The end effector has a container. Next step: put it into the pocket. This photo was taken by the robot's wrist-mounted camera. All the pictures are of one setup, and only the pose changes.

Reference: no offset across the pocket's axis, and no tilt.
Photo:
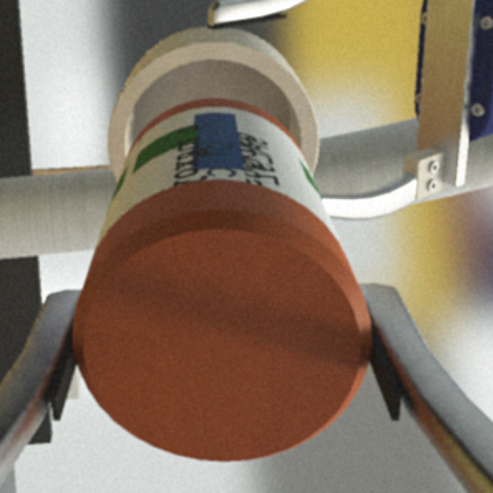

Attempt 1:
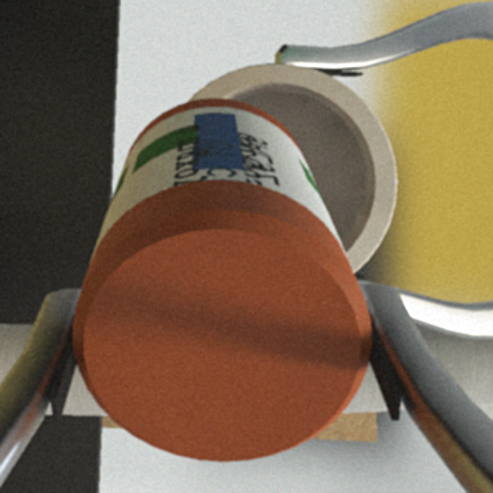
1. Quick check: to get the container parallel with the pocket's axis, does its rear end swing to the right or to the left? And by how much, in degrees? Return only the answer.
left, 8°
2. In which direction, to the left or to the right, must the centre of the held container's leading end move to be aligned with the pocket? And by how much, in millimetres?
right, 13.1 mm
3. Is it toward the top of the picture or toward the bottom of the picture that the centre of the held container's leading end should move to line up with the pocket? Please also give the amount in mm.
up, 0.4 mm
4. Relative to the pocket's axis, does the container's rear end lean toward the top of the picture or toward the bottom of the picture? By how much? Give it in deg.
down, 19°
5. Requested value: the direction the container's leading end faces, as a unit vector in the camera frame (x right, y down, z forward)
[0.07, -0.34, 0.94]

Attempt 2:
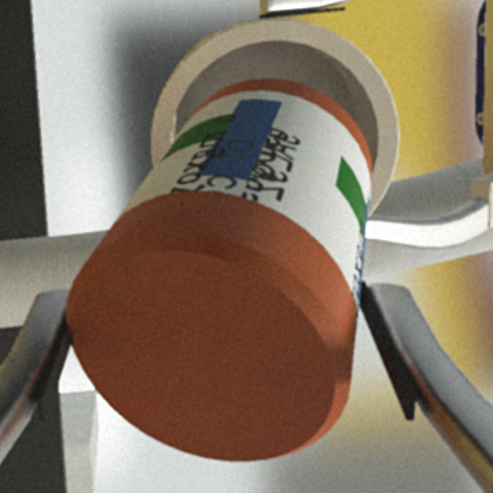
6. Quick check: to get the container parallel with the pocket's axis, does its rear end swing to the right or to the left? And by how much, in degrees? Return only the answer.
right, 14°
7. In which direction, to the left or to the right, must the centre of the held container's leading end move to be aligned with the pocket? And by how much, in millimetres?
right, 0.6 mm
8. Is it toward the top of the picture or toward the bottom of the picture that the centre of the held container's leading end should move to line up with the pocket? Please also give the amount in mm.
up, 3.4 mm
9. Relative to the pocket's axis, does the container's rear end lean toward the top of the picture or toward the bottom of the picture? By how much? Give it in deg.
down, 14°
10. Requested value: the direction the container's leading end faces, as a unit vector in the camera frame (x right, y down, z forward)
[0.32, -0.44, 0.84]

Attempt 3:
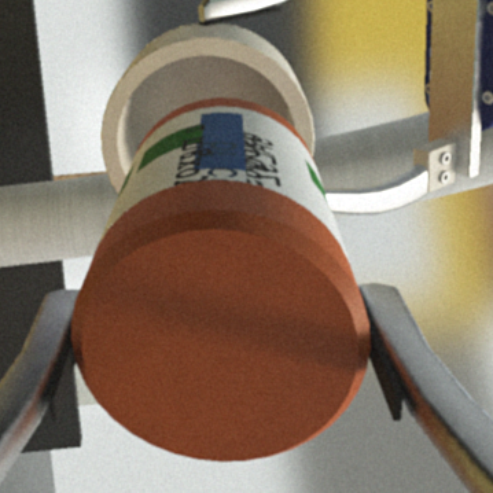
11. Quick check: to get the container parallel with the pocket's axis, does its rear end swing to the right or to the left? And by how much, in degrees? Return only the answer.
0°
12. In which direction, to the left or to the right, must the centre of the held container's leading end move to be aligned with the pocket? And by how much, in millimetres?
left, 4.8 mm
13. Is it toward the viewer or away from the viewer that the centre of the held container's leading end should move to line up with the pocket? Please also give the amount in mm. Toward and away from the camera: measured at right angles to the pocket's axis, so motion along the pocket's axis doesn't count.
toward, 1.1 mm
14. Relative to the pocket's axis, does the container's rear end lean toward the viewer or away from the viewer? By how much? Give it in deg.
0°
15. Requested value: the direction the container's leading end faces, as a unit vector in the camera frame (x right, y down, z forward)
[0.11, -0.34, 0.93]

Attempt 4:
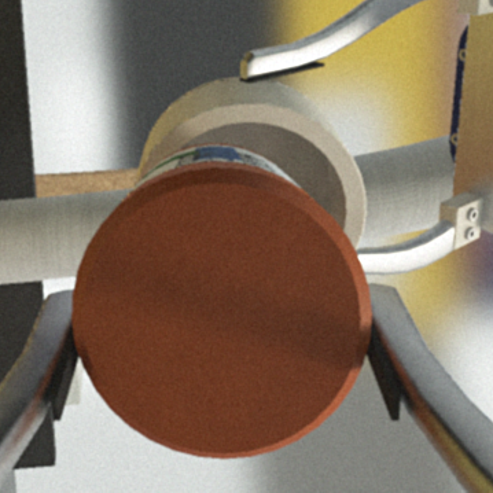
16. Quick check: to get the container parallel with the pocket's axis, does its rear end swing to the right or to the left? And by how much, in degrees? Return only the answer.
left, 1°
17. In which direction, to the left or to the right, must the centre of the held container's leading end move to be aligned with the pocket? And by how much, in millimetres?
right, 8.4 mm
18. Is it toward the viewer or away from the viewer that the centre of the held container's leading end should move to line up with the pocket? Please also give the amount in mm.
toward, 0.1 mm
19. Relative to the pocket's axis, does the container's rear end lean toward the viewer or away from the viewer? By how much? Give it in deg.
toward, 15°
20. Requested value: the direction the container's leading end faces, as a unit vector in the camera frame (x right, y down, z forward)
[0.08, -0.09, 0.99]
